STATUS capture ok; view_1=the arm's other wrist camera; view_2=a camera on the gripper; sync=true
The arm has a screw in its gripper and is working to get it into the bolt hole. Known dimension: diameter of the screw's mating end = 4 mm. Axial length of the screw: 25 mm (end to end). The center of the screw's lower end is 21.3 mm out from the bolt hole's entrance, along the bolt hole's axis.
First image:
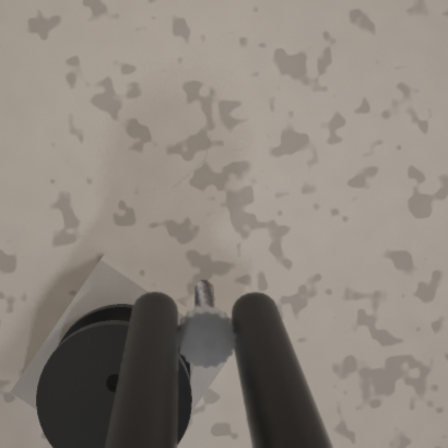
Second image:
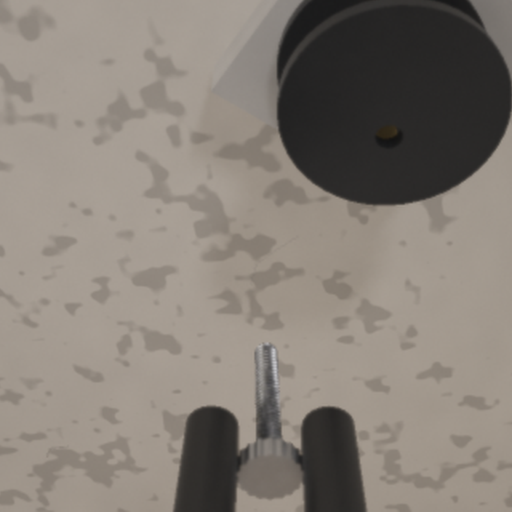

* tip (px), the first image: (204, 287)
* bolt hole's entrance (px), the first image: (115, 383)
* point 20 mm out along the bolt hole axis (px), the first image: (103, 424)
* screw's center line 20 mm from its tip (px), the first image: (205, 328)
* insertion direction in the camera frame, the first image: [0.00, -0.04, 1.00]
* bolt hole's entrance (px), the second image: (389, 136)
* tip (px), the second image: (266, 350)
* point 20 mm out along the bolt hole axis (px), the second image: (406, 210)
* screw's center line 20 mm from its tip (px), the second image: (269, 450)
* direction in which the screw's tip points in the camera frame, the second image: [-0.02, -0.46, 0.89]
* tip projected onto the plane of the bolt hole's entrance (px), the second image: (267, 264)
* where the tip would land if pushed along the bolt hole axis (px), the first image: (199, 267)
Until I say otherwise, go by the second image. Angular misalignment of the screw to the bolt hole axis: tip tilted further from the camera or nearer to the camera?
further
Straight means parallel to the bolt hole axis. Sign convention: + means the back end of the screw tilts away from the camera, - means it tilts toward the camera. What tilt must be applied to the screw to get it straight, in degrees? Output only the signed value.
+5.2
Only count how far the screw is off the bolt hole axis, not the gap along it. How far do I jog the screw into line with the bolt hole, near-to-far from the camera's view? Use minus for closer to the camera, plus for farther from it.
-27 mm
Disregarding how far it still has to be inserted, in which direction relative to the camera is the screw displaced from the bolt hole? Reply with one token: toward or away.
away
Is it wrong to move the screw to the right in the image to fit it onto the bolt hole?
No
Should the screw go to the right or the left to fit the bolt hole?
It should go to the right.
